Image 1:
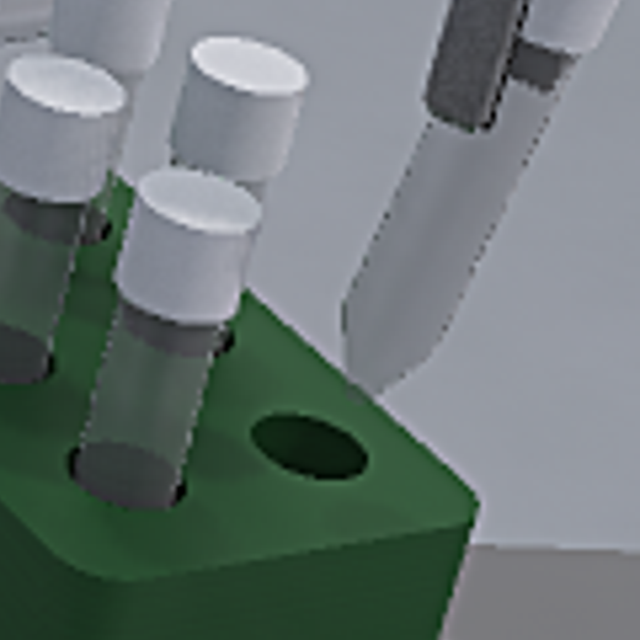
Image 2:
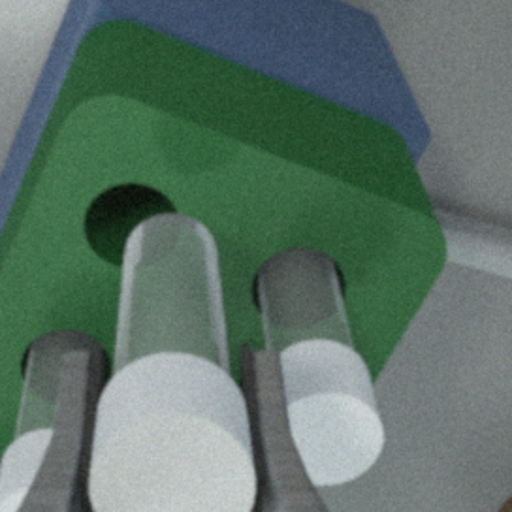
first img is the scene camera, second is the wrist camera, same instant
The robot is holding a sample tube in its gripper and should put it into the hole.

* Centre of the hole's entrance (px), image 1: (309, 446)
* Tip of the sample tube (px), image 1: (356, 396)
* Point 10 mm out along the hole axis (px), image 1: (326, 388)
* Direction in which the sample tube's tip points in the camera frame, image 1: [-0.28, 0.83, 0.48]
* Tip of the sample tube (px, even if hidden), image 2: (170, 229)
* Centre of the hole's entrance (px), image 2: (132, 226)
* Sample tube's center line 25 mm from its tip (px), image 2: (171, 286)
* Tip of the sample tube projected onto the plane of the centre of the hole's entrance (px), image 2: (170, 189)
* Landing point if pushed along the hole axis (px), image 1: (330, 485)
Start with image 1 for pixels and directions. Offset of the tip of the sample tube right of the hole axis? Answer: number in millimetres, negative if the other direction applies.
4
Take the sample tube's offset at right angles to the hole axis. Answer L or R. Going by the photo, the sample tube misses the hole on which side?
R
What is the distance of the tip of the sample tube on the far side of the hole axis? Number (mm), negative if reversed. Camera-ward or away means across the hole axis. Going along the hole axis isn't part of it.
-9
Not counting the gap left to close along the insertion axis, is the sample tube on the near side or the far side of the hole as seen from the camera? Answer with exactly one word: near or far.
near
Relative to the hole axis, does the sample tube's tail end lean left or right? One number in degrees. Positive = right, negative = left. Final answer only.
7.8
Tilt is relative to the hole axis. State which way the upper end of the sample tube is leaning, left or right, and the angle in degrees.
Right, 7.8 degrees
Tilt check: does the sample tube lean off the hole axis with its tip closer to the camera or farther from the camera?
Farther
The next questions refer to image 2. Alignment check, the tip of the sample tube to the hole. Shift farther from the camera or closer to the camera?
Farther
